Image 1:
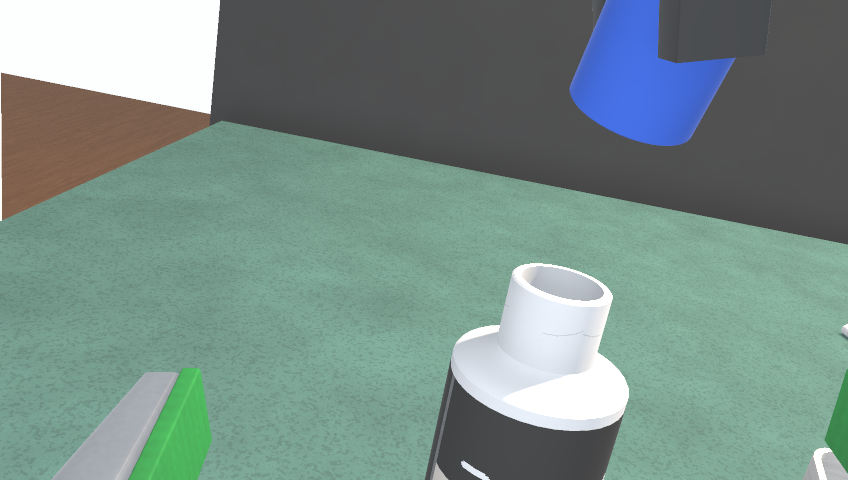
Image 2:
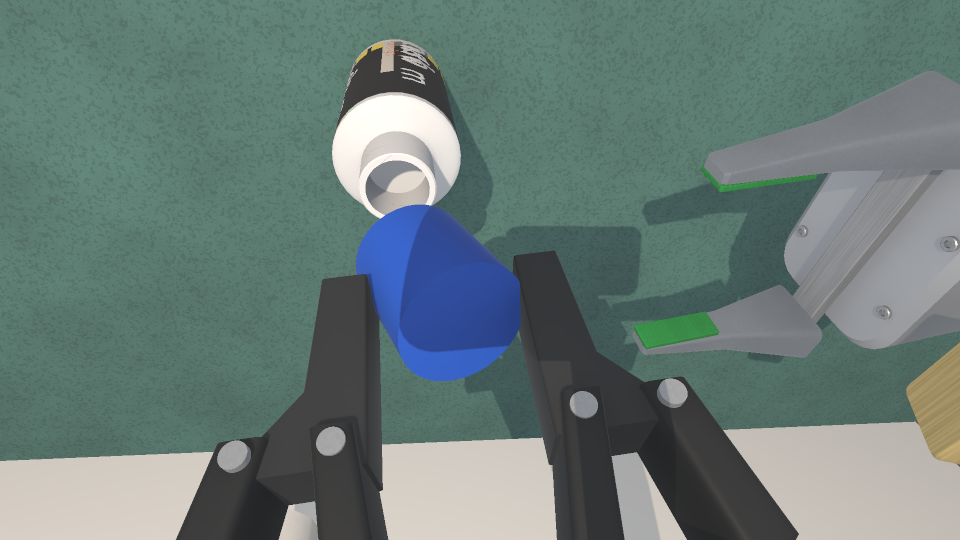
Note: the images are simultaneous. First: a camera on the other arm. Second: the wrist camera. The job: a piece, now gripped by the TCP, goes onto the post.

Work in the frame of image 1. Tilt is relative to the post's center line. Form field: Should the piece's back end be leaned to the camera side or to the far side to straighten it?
The back end should be leaned 17.3° to the far side.
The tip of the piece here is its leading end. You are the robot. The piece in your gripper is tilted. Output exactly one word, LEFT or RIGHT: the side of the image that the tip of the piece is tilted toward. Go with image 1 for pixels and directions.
LEFT
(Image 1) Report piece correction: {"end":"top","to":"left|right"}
{"end":"top","to":"left"}
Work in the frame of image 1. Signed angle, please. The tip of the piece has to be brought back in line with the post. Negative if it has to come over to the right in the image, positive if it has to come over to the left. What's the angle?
-9.9°
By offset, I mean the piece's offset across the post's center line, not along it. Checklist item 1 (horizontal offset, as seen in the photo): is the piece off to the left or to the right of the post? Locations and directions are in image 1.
Right
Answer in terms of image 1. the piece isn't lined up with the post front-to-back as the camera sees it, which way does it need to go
back, away from the camera
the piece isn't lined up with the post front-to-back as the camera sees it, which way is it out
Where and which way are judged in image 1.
forward, toward the camera
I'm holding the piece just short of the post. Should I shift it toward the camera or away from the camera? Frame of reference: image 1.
I should shift it away from the camera.
